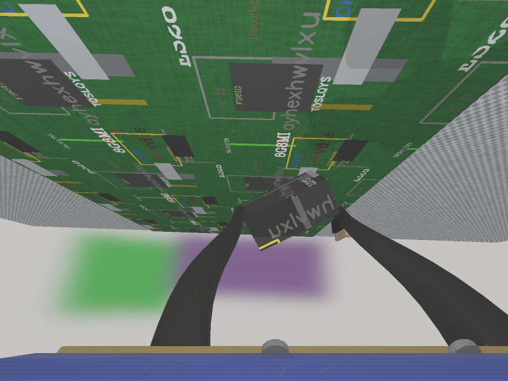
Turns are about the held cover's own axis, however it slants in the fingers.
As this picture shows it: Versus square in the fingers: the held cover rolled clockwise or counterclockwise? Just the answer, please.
Counterclockwise
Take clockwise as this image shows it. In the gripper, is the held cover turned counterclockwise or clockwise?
Counterclockwise
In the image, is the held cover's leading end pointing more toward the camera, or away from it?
Away
